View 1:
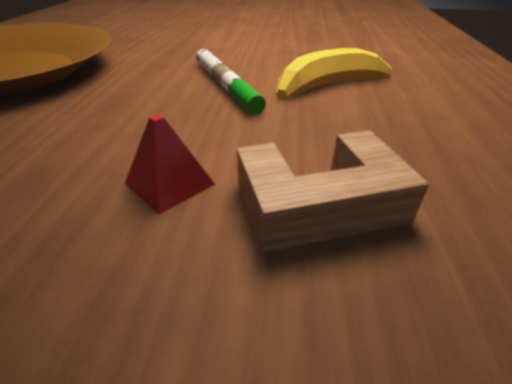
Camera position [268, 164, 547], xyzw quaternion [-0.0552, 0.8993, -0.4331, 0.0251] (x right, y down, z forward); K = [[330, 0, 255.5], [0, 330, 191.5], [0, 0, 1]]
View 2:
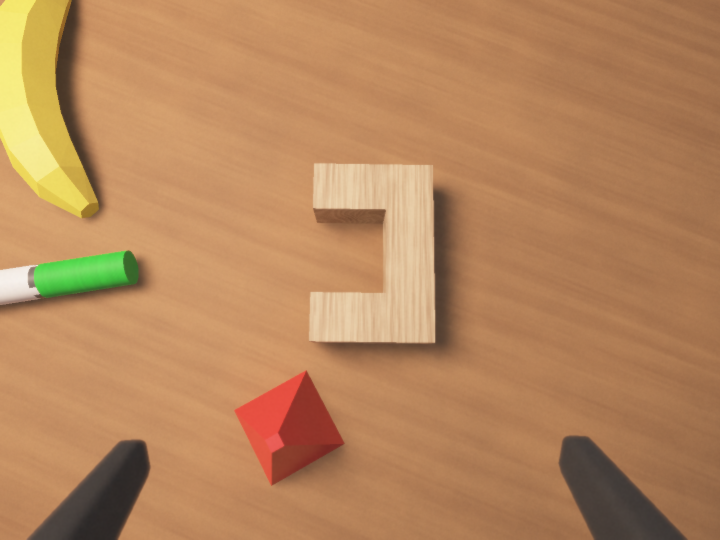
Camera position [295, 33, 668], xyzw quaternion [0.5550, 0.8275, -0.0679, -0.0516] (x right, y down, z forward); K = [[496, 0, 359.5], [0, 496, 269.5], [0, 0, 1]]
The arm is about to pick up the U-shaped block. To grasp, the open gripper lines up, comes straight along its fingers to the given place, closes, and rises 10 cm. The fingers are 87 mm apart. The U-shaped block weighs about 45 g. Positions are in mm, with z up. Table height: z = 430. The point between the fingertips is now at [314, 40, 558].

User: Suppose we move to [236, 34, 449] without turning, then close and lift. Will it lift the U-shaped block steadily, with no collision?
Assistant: Yes.

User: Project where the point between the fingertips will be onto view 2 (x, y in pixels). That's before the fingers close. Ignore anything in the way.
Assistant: [406, 234]

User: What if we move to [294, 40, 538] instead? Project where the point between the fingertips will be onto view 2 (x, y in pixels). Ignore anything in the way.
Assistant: [385, 361]
